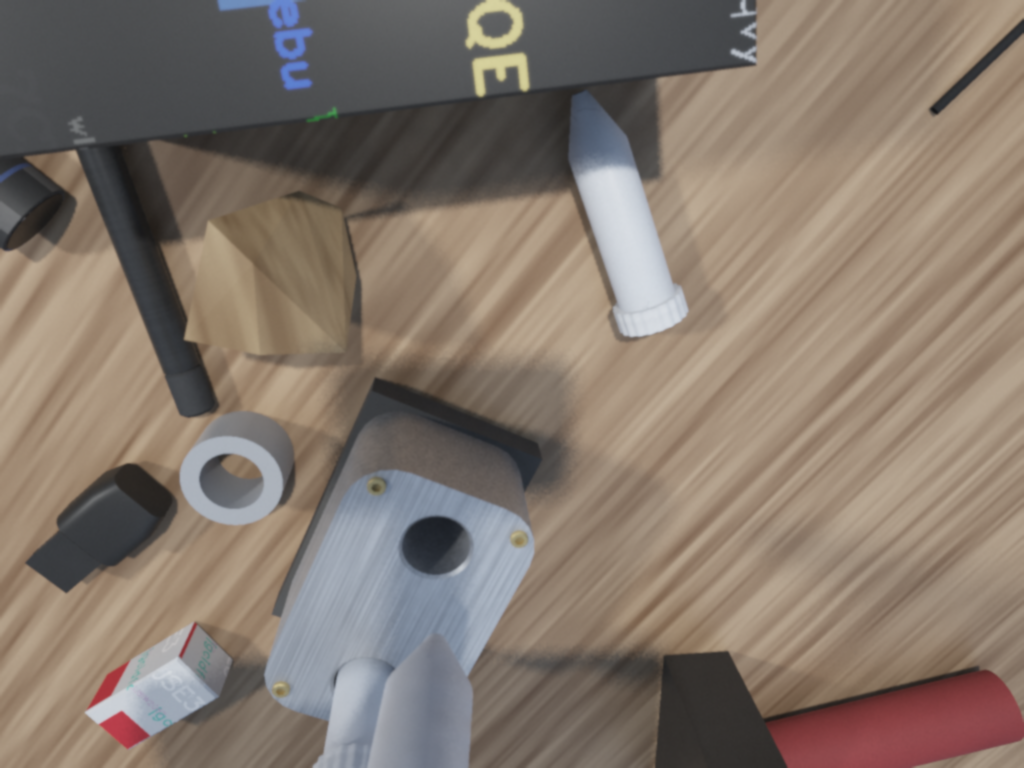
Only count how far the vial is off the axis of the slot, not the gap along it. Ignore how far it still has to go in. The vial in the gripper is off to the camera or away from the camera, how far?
To the camera, 6 mm.
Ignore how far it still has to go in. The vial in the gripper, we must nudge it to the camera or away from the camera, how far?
Away from the camera, 6 mm.
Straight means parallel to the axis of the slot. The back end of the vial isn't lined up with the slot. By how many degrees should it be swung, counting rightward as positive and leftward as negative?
+5°
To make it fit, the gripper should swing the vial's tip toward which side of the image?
Left
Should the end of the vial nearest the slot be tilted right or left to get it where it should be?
left
